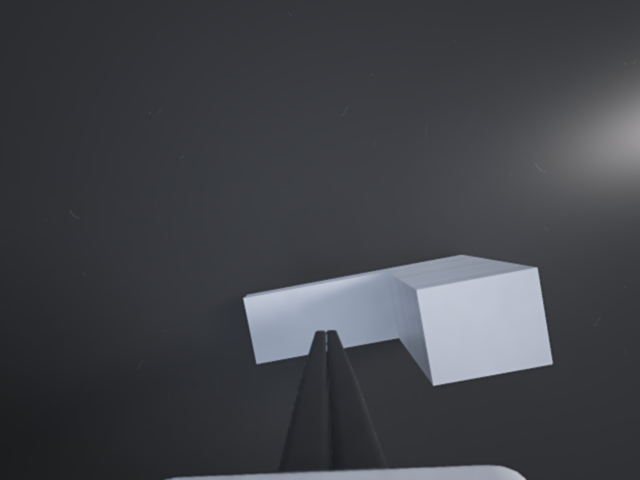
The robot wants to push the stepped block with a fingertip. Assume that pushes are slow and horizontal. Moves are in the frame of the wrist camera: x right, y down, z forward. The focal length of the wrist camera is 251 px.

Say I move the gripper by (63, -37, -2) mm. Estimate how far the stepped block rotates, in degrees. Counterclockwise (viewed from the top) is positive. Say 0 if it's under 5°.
-19

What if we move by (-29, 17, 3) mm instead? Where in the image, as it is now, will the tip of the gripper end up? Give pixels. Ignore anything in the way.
(272, 367)
